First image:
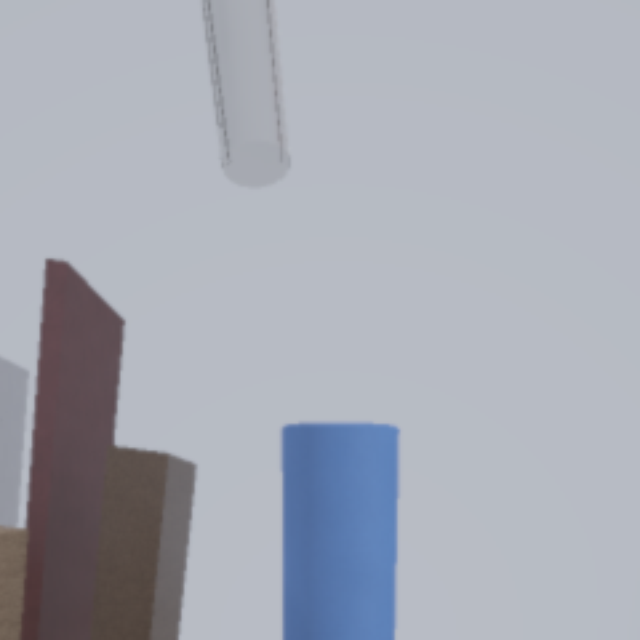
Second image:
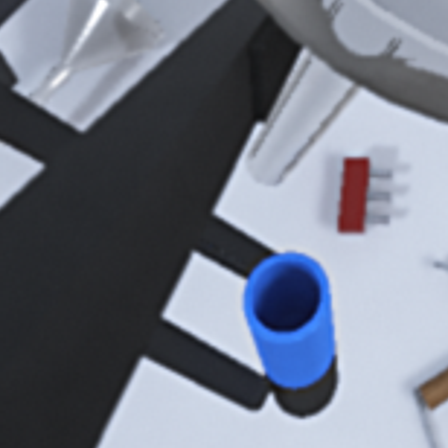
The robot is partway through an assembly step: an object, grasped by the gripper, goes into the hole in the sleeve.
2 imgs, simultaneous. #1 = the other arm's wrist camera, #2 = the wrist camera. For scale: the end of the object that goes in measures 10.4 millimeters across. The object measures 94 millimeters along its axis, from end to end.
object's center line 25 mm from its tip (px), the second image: (311, 102)
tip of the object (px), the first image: (256, 165)
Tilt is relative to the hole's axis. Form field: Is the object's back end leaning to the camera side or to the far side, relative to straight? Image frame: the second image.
The back end leans 8° to the camera side.
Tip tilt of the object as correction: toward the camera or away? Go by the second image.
As correction, the tip should be tilted 8° toward the camera.
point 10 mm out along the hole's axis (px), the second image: (283, 278)
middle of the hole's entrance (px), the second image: (286, 295)
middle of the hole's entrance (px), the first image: (340, 426)
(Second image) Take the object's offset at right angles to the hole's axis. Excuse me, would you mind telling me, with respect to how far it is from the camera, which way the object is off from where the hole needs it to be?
Too far from the camera
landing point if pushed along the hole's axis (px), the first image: (258, 421)
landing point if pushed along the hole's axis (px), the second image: (282, 225)
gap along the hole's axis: 30 mm
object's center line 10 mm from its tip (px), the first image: (247, 90)
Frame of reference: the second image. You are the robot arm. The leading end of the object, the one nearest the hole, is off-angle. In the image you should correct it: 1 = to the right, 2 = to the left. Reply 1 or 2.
1
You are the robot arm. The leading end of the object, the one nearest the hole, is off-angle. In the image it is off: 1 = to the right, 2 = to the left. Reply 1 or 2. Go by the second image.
2
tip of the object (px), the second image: (269, 161)
